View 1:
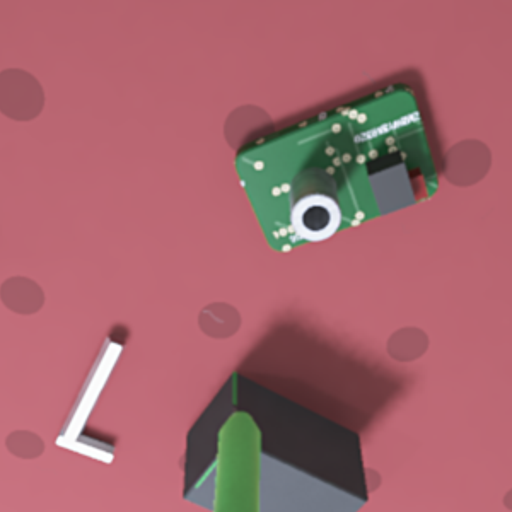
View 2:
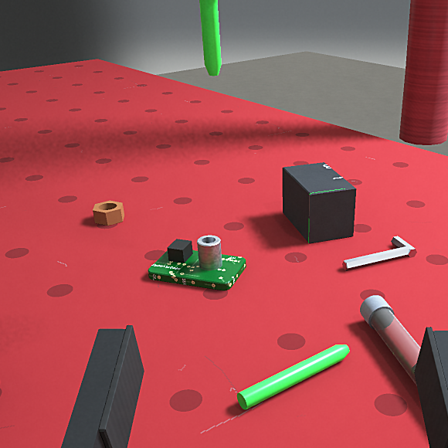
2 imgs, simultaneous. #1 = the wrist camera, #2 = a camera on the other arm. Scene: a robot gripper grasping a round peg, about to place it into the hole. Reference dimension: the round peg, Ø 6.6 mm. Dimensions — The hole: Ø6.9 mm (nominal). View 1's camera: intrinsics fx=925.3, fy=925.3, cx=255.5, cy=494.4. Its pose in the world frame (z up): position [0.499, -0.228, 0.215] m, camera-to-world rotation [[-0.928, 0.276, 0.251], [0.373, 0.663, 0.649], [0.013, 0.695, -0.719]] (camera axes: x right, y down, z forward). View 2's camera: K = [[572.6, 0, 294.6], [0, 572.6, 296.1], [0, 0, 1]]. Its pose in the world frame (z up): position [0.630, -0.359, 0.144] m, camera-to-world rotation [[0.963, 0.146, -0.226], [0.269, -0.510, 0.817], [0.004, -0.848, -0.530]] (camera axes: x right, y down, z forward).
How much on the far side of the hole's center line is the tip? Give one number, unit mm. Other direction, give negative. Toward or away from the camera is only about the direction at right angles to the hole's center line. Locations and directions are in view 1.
-7.4
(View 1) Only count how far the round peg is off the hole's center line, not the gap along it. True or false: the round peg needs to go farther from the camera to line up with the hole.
True
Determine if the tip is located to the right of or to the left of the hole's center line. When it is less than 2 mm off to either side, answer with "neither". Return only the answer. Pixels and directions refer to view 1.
left
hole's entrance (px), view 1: (316, 218)
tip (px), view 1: (240, 420)
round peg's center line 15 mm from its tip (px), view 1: (237, 481)
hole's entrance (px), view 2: (208, 240)
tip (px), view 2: (213, 74)
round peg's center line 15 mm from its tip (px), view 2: (210, 33)
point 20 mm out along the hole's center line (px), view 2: (205, 201)
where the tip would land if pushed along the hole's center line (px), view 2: (225, 254)
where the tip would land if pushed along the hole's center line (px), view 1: (240, 193)
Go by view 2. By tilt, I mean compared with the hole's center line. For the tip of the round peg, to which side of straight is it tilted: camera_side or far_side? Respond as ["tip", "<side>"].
["tip", "far_side"]
